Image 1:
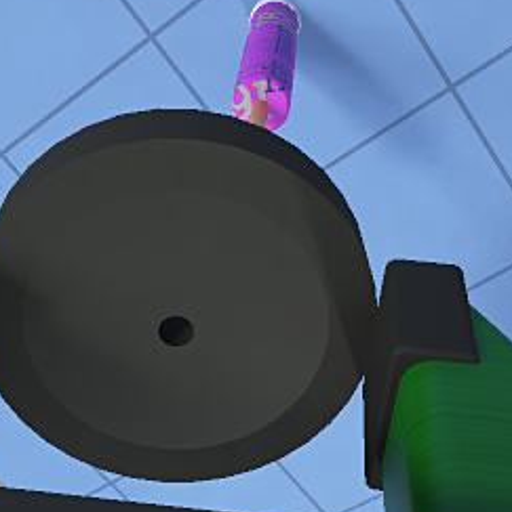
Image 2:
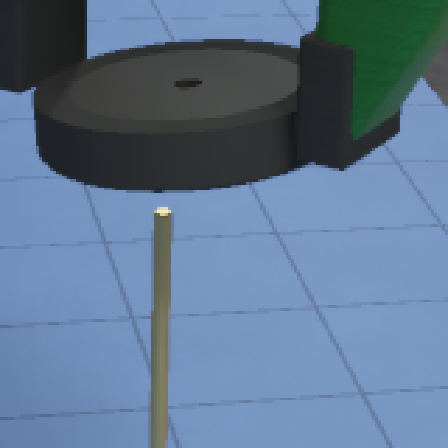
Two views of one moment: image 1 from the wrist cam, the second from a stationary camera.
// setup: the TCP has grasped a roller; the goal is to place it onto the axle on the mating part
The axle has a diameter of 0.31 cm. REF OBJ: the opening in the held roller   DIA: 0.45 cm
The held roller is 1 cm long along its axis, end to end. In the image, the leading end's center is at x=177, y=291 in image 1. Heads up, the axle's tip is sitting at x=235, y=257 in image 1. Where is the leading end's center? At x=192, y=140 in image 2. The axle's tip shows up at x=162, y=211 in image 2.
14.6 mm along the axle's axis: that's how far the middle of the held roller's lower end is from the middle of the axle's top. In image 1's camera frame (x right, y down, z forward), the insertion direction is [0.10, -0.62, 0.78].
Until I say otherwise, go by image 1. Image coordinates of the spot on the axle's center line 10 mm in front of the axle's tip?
x=229, y=293
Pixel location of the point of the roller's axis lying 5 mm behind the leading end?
x=176, y=311
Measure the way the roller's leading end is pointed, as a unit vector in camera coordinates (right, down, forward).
[-0.02, -0.62, 0.79]
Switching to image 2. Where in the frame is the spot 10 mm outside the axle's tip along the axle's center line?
x=164, y=155
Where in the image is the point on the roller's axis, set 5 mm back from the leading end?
x=189, y=111
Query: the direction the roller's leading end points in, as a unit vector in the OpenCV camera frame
[0.05, 0.93, 0.37]
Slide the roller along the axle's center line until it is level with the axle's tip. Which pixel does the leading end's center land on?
x=189, y=224
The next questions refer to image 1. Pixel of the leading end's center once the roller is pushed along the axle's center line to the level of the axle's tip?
x=190, y=238
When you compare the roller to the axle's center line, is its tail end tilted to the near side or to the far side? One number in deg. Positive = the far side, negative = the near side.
-1.5
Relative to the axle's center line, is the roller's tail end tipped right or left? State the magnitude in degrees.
Right, 6.2 deg
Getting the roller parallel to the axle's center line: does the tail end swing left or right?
Left
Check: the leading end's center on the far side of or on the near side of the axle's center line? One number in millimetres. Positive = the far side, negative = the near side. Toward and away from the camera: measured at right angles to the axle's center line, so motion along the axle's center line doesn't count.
-1.4
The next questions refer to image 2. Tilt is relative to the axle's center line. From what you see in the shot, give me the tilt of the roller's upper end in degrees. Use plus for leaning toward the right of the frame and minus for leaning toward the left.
-5.8°
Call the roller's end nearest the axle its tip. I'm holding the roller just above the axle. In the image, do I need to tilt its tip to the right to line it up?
No
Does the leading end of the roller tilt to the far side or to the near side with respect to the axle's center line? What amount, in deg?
Near side, 2.6 deg
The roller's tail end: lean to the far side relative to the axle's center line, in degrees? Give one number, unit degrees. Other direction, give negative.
2.6
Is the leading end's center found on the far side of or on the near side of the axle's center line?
Near side
